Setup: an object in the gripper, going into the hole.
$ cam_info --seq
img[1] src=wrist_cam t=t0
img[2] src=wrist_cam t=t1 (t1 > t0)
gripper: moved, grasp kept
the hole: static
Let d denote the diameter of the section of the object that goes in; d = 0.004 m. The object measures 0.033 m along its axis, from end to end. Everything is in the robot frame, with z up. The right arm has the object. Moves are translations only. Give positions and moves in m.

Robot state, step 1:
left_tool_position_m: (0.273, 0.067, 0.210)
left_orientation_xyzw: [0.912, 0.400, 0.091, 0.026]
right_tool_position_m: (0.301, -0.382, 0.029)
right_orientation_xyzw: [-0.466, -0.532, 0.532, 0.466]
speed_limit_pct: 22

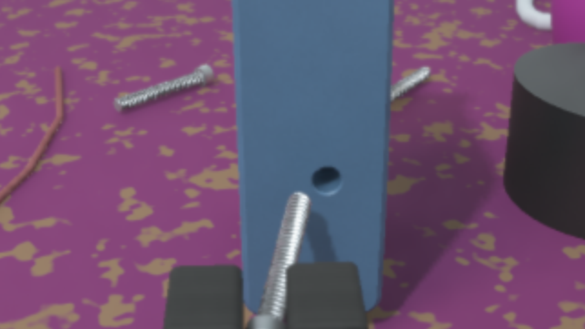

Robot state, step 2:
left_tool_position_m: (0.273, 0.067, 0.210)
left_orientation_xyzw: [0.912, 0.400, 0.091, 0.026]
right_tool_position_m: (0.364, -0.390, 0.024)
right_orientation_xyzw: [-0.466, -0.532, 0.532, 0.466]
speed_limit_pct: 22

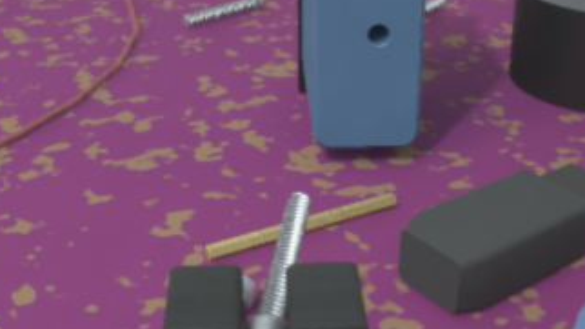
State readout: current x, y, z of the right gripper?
(0.364, -0.390, 0.024)
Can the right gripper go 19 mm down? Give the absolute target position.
(0.364, -0.390, 0.005)
